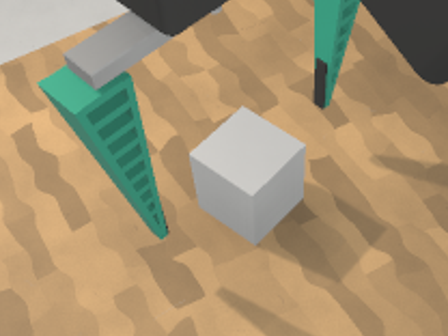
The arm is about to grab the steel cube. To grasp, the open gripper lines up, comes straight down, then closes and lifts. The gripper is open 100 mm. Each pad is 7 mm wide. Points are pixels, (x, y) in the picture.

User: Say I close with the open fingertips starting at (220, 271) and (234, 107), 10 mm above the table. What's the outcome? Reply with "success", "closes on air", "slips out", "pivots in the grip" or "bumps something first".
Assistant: slips out
